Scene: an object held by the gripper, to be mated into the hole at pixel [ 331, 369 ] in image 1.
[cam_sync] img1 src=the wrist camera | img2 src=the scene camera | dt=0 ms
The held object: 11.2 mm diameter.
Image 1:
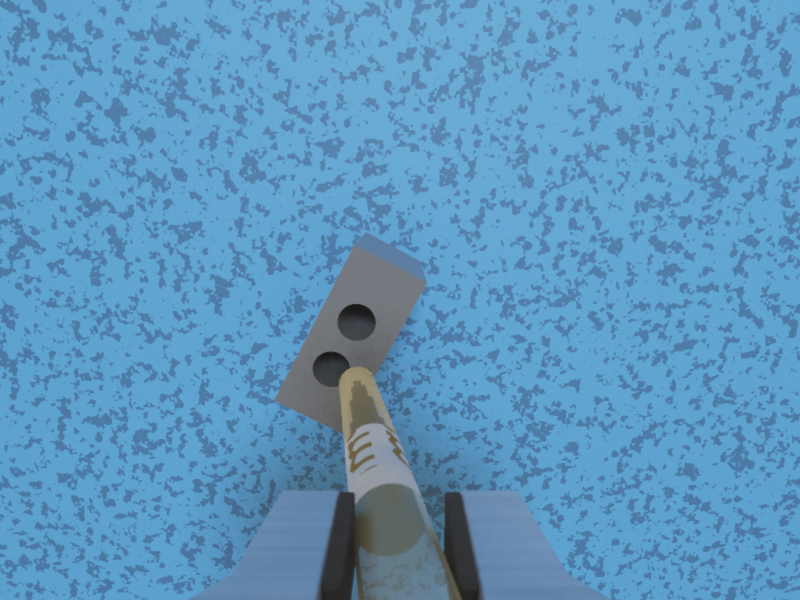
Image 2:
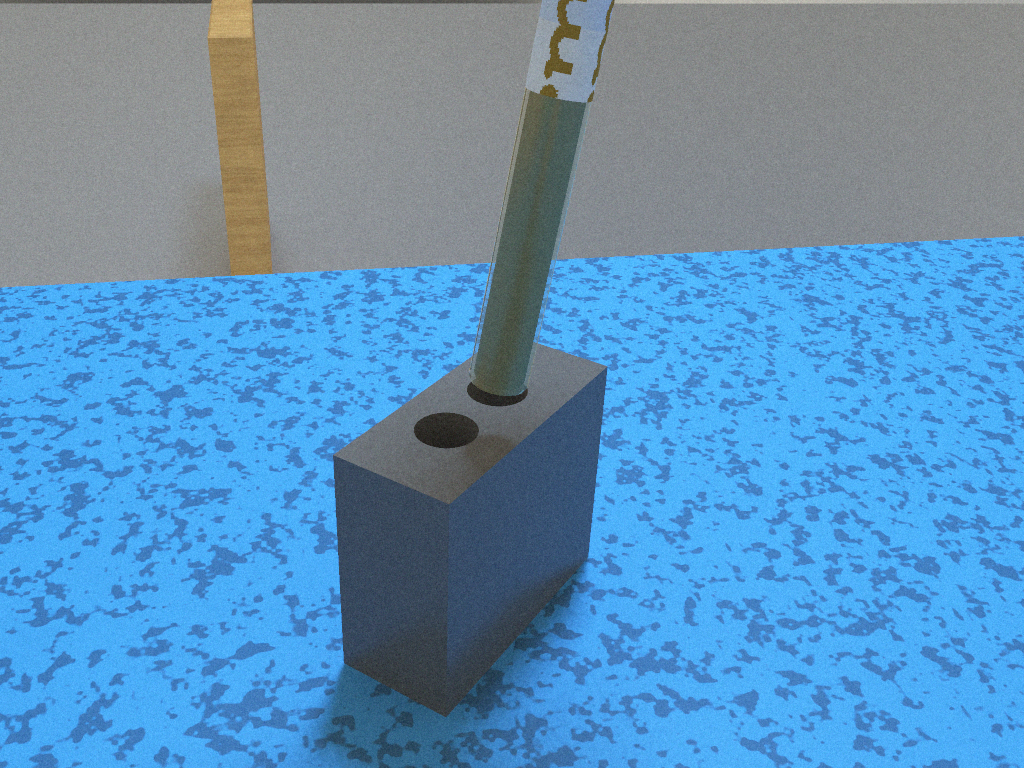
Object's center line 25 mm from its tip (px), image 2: [524, 255]
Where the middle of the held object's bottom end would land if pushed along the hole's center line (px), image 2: [495, 434]
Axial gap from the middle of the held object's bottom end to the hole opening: 11.3 mm
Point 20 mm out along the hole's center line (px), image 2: [447, 337]
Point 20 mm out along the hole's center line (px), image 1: [322, 393]

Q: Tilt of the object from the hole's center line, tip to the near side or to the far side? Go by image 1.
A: Far side

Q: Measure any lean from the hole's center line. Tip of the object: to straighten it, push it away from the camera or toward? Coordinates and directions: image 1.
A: Toward
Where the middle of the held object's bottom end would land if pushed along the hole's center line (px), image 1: [360, 370]
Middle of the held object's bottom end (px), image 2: [497, 383]

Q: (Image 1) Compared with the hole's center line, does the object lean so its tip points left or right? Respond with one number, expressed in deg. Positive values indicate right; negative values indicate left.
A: -6

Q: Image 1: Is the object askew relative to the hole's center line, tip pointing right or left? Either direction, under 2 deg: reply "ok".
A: Left
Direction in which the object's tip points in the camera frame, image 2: [-0.19, 0.90, 0.40]
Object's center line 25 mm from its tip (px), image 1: [363, 408]

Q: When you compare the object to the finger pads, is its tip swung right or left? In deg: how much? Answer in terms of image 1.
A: Left, 8 deg

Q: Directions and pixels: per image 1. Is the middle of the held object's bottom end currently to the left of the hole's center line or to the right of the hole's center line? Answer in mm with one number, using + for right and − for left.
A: 9.1
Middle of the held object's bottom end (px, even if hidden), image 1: [357, 383]
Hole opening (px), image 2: [446, 429]

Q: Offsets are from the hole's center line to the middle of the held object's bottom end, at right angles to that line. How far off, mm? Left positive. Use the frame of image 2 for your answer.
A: -9.3 mm
